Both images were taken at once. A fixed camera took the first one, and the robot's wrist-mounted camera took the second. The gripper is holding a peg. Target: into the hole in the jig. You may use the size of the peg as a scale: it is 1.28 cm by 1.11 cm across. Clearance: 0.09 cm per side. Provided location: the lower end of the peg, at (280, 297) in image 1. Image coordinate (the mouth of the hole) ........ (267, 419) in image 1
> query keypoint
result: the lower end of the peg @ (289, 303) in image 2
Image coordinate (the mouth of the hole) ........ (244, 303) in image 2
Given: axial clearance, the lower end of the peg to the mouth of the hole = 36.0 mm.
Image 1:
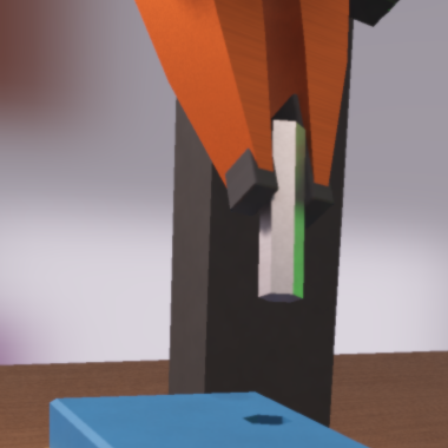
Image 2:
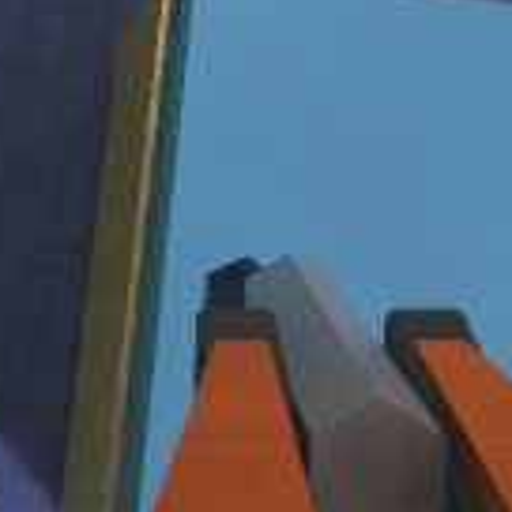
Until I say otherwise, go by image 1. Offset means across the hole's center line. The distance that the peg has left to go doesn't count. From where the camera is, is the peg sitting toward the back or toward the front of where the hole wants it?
back
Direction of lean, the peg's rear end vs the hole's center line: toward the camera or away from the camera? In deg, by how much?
away, 18°
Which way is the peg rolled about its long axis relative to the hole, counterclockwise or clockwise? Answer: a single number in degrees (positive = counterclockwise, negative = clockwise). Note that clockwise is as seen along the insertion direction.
8
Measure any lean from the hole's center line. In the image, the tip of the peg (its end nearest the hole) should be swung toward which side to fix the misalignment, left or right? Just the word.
left
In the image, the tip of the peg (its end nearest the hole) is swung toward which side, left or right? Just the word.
right
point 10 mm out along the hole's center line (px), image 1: (269, 386)
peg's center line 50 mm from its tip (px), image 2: (376, 472)
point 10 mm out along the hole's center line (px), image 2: (260, 302)
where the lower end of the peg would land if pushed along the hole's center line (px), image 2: (226, 306)
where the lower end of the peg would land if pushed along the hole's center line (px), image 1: (275, 418)
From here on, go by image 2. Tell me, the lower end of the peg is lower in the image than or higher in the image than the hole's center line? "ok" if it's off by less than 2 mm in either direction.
ok
